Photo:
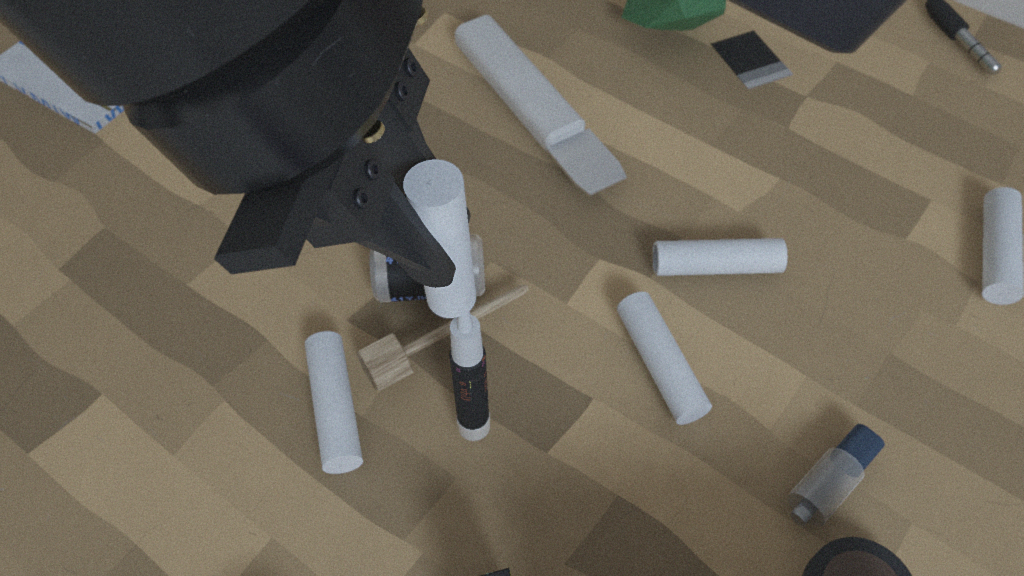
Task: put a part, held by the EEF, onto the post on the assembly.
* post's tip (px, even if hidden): [463, 306]
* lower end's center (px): [451, 297]
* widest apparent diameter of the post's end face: 10 px
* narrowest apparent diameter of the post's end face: 9 px
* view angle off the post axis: 33 degrees
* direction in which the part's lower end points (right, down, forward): [0.02, 0.53, 0.85]
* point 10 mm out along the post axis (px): [461, 287]
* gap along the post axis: 4.1 mm
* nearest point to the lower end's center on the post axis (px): [462, 299]
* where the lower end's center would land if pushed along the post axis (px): [452, 304]
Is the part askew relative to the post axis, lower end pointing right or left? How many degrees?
right, 1 degree
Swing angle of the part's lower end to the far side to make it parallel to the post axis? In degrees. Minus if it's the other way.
-2
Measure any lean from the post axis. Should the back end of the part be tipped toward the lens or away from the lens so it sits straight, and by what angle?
Away from the lens, 2°
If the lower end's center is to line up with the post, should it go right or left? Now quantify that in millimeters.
right, 3.0 mm
